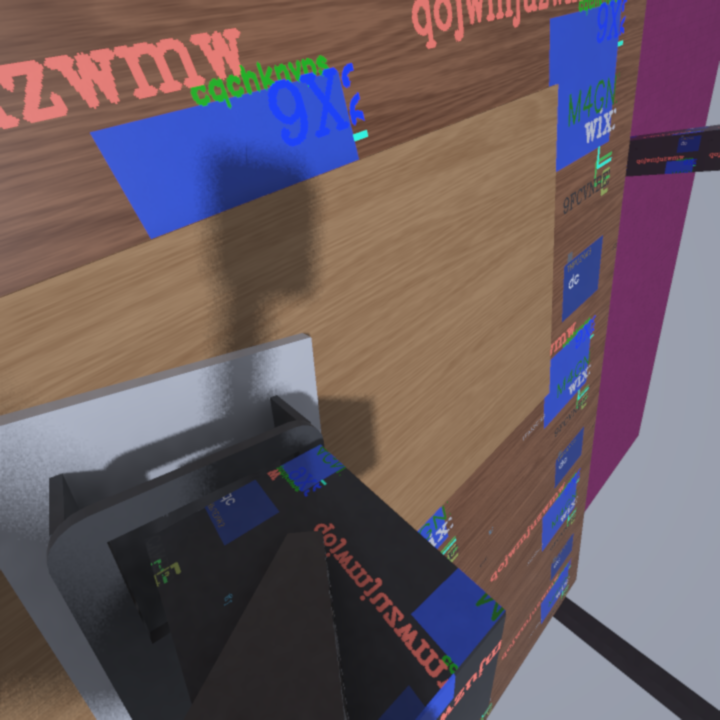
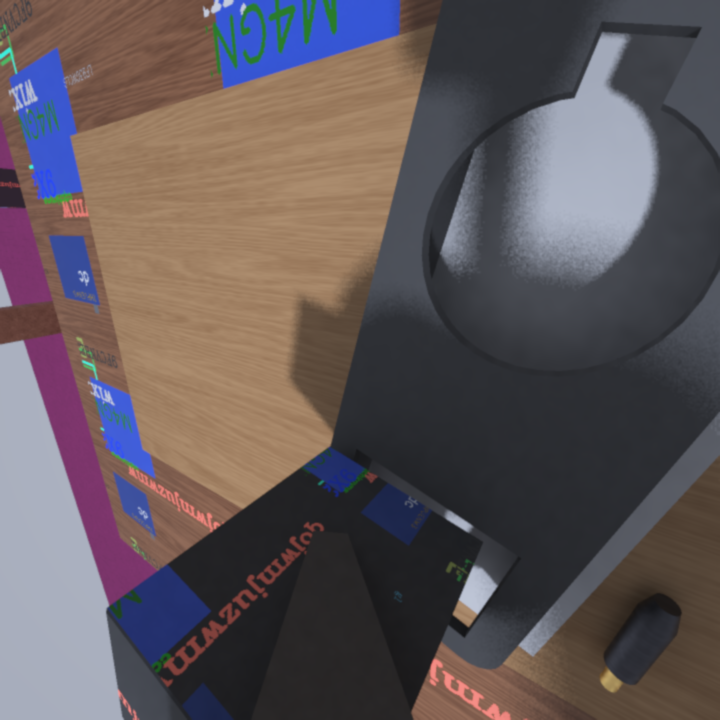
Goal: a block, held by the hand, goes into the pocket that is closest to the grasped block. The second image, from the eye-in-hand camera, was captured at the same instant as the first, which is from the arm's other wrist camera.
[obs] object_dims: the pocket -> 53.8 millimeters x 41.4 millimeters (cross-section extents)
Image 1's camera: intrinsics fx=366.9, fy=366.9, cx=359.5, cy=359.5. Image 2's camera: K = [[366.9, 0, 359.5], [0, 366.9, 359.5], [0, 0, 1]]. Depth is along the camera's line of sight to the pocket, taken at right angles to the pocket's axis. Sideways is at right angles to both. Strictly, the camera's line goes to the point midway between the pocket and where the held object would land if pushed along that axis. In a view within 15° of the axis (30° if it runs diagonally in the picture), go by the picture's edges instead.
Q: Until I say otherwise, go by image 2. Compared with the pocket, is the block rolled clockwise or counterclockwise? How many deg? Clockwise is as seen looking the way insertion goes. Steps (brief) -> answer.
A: Across its leading end, its midline runs from (321, 491) to (460, 588)
Matched to the pocket, that would run from (321, 487) to (458, 591)
So it's rolled about 3° counterclockwise
So: Counterclockwise, 3°
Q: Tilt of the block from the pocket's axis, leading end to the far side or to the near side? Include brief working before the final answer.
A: Leading end at (384, 535)
50 mm back along its center line: (267, 685)
If it were straight, that would be at (267, 688)
The difference has a component of 2.7 px to the near side
At about 1.82 px/mm, that's 2.7 / 1.82 = 1.5 mm
Its rear end leans asin(1.5 / 50) = 2° that way, so its leading end points to the far side
So: Far side
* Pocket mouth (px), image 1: (230, 542)
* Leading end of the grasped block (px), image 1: (257, 532)
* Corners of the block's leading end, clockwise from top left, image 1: (143, 539), (319, 443), (332, 527), (189, 627)
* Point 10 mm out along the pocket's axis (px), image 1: (242, 564)
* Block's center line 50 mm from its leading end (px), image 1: (354, 684)
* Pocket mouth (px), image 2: (409, 542)
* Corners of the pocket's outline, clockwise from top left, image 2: (356, 448), (521, 558), (464, 638), (332, 531)
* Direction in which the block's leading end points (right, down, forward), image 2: [0.54, -0.25, 0.80]
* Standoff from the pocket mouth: 2.9 mm
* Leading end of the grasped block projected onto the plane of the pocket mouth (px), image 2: (388, 529)
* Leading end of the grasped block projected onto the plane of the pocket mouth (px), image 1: (253, 526)
